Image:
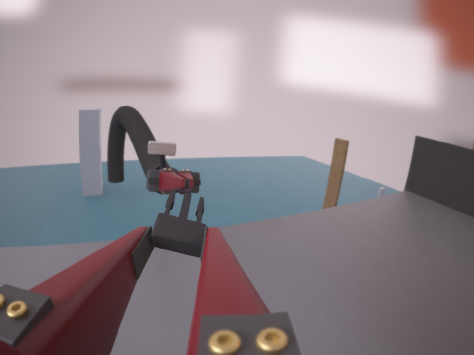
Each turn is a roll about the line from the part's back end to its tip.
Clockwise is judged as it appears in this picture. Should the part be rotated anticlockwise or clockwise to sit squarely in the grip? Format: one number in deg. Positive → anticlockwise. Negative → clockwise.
18
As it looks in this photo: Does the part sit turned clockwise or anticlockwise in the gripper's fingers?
Clockwise
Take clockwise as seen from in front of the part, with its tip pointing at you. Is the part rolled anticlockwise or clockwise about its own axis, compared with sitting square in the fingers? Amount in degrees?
Anticlockwise, 18°
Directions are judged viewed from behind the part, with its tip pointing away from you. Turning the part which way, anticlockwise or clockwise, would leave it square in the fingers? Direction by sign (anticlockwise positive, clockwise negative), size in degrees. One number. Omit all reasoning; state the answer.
18
